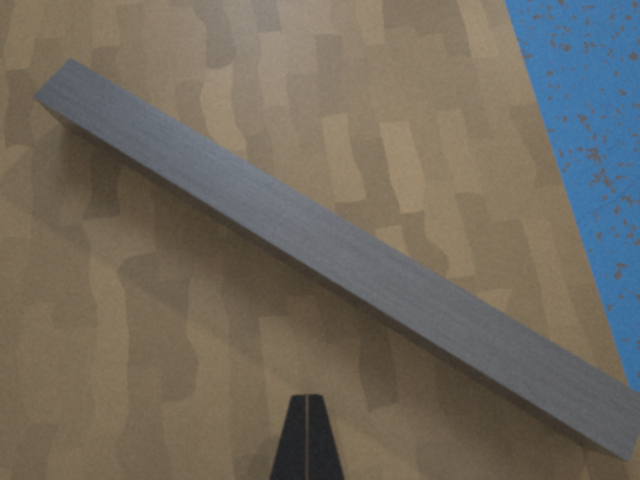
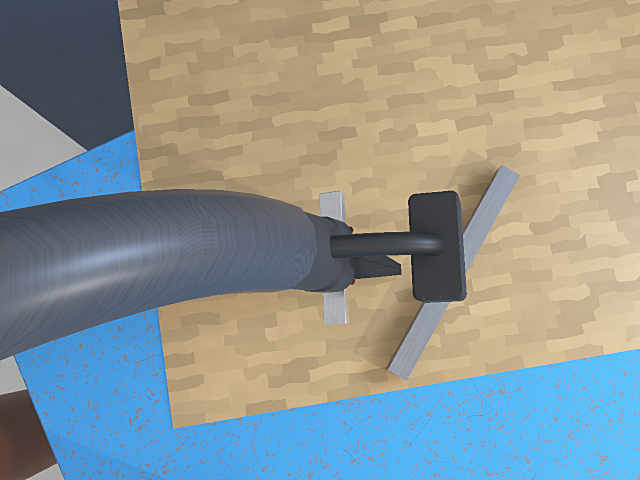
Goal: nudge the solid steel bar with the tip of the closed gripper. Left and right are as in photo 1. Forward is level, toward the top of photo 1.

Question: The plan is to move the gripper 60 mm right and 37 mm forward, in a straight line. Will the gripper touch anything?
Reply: Yes
